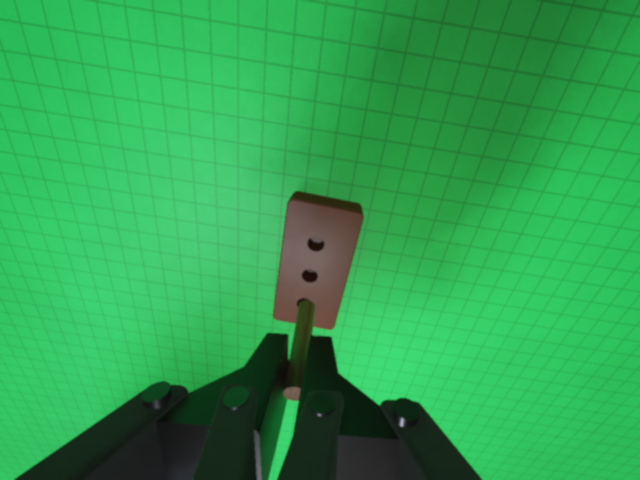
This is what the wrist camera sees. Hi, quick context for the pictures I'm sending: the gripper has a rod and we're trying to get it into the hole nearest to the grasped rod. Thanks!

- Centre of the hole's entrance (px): [309, 275]
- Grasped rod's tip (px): [307, 306]
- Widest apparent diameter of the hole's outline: 16 px
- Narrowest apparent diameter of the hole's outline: 14 px
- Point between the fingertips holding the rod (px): [299, 365]
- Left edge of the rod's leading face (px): [298, 305]
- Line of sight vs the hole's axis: 35°
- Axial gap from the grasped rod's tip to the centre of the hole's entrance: 15.8 mm
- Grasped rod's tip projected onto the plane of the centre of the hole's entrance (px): [311, 280]
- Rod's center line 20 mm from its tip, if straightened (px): [298, 353]

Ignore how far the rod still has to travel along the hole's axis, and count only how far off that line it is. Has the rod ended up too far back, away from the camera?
Yes

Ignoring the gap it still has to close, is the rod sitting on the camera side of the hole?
No

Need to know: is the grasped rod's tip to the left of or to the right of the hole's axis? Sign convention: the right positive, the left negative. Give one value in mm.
+1.3

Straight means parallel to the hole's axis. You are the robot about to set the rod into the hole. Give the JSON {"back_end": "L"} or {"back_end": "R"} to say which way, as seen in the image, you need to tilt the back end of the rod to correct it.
{"back_end": "L"}

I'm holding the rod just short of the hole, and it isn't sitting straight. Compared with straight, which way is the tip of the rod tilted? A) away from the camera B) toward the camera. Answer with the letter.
B
